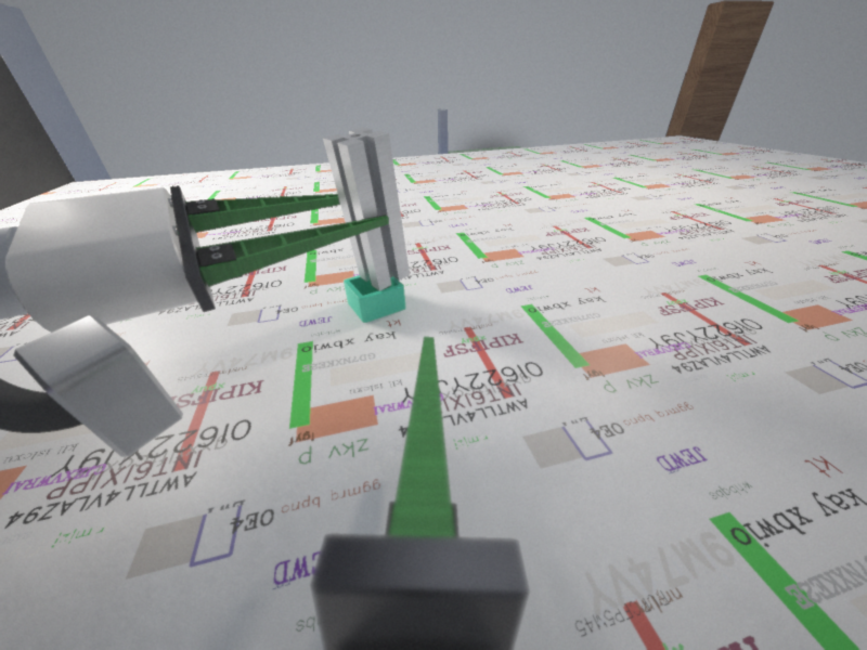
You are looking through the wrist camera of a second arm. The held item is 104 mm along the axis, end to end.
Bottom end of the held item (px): [384, 275]
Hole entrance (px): [373, 282]
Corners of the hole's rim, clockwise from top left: [348, 280], [382, 270], [398, 284], [362, 295]
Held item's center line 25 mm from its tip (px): [378, 248]
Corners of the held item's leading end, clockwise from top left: [359, 276], [388, 261], [409, 274], [379, 291]
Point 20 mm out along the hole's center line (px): [369, 259]
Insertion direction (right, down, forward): [0.03, 0.81, 0.58]
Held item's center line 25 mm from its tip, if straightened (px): [381, 246]
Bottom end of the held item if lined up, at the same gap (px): [372, 278]
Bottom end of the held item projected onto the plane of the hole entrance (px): [384, 279]
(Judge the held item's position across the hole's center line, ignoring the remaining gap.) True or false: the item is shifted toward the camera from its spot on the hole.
False
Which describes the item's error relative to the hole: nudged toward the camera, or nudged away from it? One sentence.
It's nudged away from the camera.
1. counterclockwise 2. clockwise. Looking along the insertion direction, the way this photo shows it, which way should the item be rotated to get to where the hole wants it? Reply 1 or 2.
2
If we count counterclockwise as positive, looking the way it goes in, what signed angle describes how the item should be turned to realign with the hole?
-9°
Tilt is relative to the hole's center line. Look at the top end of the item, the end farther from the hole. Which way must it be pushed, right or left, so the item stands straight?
Right
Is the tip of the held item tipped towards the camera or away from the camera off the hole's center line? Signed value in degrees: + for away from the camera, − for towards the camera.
6
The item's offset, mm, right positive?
9.9 mm
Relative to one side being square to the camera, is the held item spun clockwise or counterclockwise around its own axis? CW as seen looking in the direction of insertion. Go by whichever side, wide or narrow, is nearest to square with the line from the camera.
Counterclockwise
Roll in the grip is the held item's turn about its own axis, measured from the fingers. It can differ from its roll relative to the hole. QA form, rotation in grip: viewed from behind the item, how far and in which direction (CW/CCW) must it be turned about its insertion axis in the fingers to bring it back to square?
10° CW
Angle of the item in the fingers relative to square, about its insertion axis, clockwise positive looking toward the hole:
-10°
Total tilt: 8°
